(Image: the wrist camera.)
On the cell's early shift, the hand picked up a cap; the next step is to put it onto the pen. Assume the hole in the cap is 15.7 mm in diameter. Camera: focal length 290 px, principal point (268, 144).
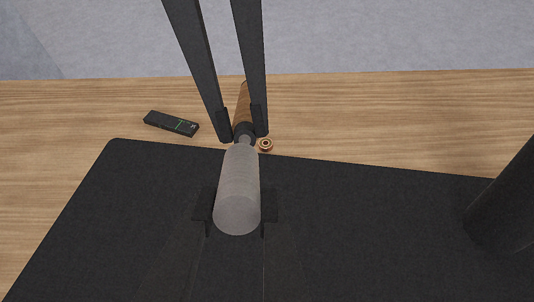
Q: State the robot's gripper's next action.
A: Tilt the cap's rear end 2.3° further from the camera, pivoting on its leading end. Shift the cap 0.6 mm to the right and 1.5 mm nearer to the camera. Then push it straight on.

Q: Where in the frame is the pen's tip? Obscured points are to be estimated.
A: (244, 146)

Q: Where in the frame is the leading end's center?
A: (241, 158)

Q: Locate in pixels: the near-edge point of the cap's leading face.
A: (243, 142)

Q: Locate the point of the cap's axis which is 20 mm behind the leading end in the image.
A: (240, 177)

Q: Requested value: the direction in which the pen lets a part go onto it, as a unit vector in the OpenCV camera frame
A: [-0.03, -0.42, 0.90]

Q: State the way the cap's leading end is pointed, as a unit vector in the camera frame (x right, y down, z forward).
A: [-0.05, -0.39, 0.92]

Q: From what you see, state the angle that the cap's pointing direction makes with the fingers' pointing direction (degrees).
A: 4.8°

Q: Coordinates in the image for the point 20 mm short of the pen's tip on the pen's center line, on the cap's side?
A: (242, 163)

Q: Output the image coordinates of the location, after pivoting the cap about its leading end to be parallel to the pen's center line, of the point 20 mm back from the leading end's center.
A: (239, 178)

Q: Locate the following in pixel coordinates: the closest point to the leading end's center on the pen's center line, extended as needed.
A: (243, 155)
